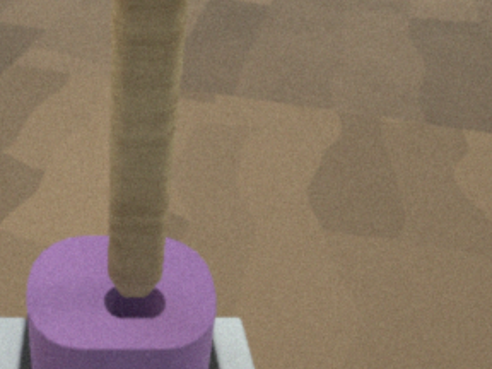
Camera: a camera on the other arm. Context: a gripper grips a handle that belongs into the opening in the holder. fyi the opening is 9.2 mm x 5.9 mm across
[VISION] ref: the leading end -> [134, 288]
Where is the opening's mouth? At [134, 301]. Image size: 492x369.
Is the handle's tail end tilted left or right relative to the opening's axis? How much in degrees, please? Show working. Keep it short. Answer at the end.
Leading end at [134, 288]
30 mm back along its center line: [142, 138]
If it were straight, that would be at [141, 127]
The difference has a component of 1.6 px right
At about 8.05 px/mm, that's 1.6 / 8.05 = 0.2 mm
Its tail end leans asin(0.2 / 30) = 0° that way
So: 0°
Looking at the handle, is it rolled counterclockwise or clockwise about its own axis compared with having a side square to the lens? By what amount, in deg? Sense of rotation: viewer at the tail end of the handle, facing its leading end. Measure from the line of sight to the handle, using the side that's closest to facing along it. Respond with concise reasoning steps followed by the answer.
Across its leading end, its midline runs from [118, 288] to [150, 288]
Square to the camera, that would run from [118, 287] to [150, 290]
So it's rolled about 6° counterclockwise
So: 6° counterclockwise
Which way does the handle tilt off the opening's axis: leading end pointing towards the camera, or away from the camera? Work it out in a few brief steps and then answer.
Leading end at [134, 288]
30 mm back along its center line: [142, 138]
If it were straight, that would be at [141, 127]
The difference has a component of 11.2 px towards the camera
At about 4.89 px/mm, that's 11.2 / 4.89 = 2.3 mm
Its tail end leans asin(2.3 / 30) = 4° that way, so its leading end points away from the camera
So: Away
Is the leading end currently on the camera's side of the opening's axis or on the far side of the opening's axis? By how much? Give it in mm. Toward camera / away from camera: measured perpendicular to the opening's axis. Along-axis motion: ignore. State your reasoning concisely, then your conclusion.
Leading end at [134, 288], opening at [134, 301]
Gap along the axis ≈ 0.8 mm
Pushed straight in, it lands at [134, 292]
Its miss has a component of 8.9 px away from the camera
Scale that way ≈ 5.67 px/mm
Offset = 8.9 / 5.67 = 1.6 mm
So: 1.6 mm to the far side
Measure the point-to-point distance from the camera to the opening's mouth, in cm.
9.7 cm
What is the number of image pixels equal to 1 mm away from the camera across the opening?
5.8
